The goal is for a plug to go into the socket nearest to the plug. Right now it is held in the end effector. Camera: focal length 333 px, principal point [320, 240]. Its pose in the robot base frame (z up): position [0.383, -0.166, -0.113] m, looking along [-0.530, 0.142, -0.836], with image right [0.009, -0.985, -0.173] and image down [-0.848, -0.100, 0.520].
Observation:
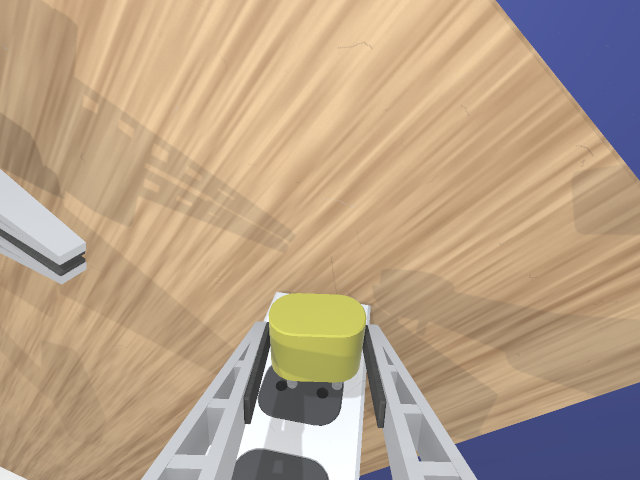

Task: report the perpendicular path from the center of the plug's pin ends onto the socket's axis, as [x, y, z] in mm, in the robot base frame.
[0.1, 6.3, -3.5]
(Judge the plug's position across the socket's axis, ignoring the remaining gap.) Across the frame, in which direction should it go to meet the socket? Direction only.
left
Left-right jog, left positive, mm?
5.6 mm
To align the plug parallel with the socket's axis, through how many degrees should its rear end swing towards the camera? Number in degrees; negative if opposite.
1
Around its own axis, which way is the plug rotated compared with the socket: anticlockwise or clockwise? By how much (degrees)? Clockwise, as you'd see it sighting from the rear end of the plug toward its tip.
anticlockwise, 9°
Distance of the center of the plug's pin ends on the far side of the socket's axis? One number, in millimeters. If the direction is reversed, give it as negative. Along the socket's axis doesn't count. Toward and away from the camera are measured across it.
-4.6
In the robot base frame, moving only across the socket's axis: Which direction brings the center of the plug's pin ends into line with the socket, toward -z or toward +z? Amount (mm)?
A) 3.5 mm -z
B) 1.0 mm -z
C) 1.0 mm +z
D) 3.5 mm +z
A
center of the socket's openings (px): [301, 389]
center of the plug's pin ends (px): [314, 385]
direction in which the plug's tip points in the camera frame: [-0.04, 0.85, 0.52]
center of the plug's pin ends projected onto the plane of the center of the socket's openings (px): [314, 398]
